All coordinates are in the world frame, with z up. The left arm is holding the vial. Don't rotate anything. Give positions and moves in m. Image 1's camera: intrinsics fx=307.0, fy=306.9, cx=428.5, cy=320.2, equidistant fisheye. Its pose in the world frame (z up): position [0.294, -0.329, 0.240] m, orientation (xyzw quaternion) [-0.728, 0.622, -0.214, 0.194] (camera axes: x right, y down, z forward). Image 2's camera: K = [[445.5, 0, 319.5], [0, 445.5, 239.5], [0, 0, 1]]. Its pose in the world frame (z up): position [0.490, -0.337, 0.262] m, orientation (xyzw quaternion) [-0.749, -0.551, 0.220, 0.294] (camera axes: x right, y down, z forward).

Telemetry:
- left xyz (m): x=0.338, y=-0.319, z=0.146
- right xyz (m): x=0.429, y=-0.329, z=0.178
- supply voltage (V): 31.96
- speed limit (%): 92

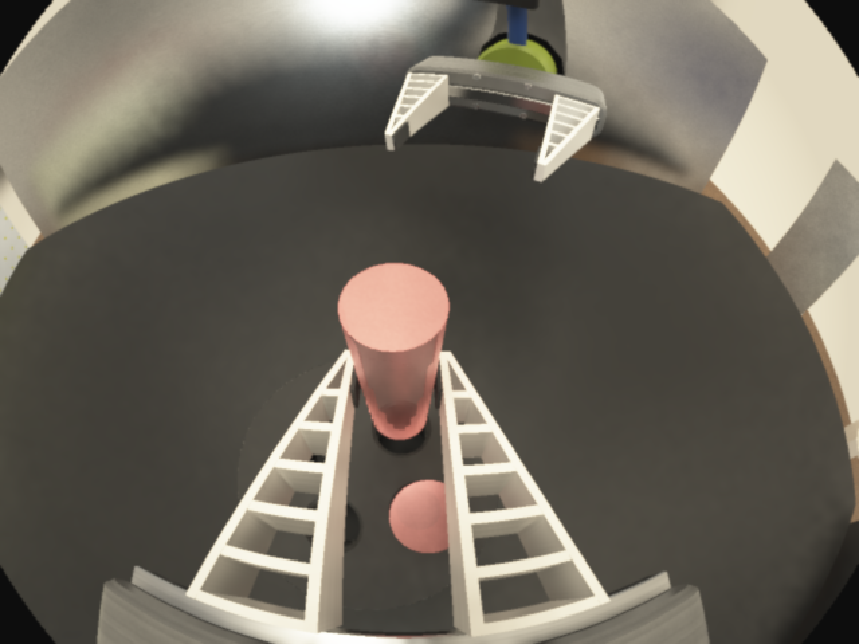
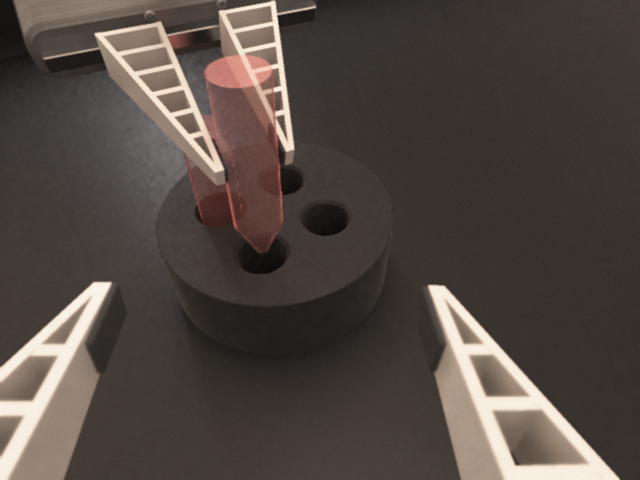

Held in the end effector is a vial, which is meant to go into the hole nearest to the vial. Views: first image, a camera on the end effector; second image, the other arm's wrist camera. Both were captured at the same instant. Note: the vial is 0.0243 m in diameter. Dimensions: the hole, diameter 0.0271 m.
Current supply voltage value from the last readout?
31.96 V
